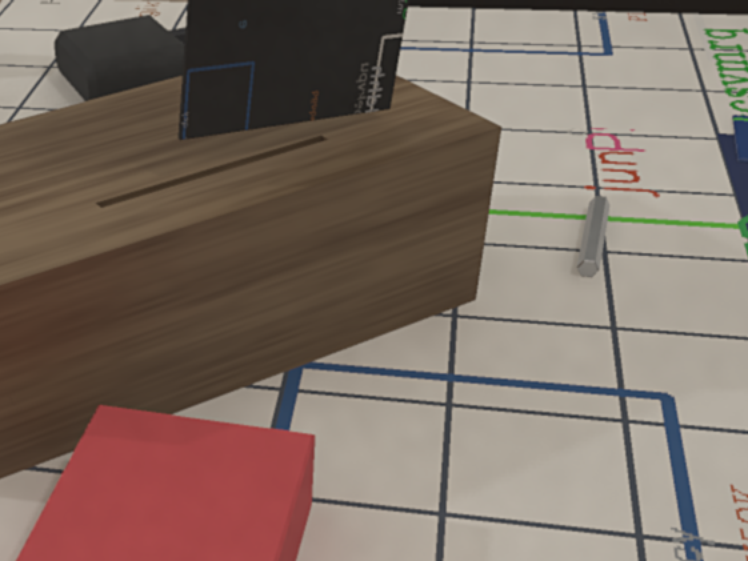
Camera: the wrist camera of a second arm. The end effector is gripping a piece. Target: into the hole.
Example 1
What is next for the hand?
Tilt the piece's top 5° to the left and 5° nearer to the camera, pivoting on its tip. Shift the piece 15.2 mm to the left and 9.4 mm nearer to the camera. Then push it straight in.
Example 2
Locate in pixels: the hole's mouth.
(215, 170)
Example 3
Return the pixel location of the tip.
(288, 123)
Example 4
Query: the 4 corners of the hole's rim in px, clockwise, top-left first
(95, 202), (321, 135), (328, 139), (101, 208)
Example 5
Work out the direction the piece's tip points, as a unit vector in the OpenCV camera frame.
[-0.05, 0.81, 0.58]
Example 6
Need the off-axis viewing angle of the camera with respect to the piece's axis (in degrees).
72°
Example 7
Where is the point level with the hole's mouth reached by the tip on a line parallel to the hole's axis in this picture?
(287, 149)
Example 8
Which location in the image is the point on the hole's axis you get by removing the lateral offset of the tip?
(215, 144)
